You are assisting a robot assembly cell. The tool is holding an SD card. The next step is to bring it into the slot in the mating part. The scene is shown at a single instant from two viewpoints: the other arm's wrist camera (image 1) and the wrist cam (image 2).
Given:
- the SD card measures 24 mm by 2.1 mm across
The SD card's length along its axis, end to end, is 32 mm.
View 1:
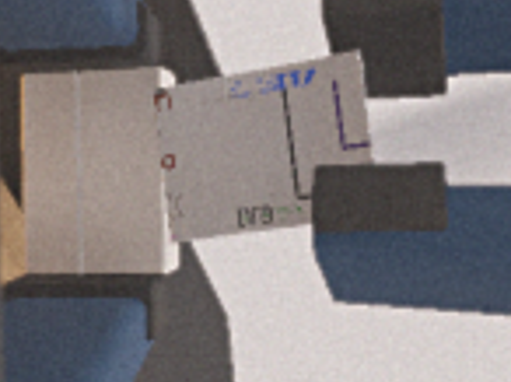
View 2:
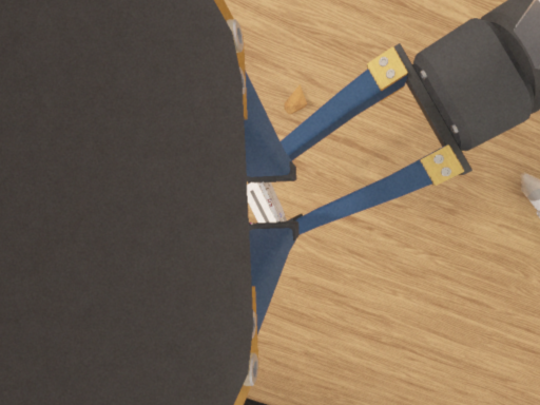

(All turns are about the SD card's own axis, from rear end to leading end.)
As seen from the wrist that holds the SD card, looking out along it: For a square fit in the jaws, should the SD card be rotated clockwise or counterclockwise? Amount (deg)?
clockwise, 21°

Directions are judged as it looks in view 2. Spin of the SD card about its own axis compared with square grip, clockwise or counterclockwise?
counterclockwise

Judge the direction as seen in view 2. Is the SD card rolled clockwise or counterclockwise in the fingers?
counterclockwise
